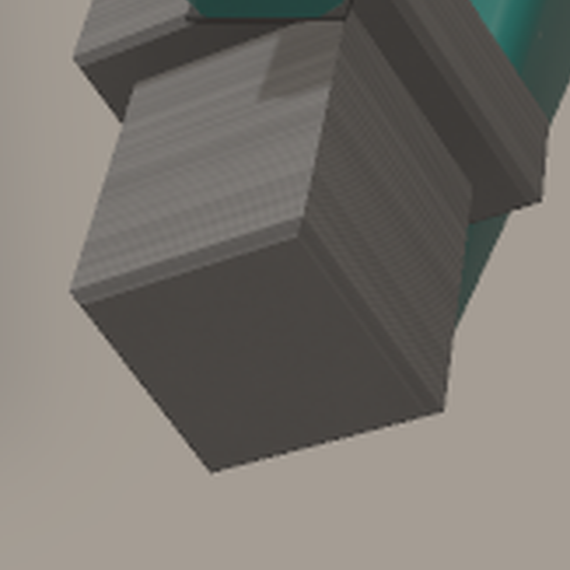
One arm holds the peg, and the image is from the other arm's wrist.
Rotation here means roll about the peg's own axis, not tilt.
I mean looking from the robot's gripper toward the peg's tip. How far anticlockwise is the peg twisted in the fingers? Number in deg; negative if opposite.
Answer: -19
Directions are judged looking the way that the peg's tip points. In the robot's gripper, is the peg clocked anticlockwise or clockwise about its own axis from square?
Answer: Clockwise
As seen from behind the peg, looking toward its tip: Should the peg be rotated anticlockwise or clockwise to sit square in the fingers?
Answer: Anticlockwise
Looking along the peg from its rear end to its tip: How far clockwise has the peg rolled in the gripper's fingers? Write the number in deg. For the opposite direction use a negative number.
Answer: +19
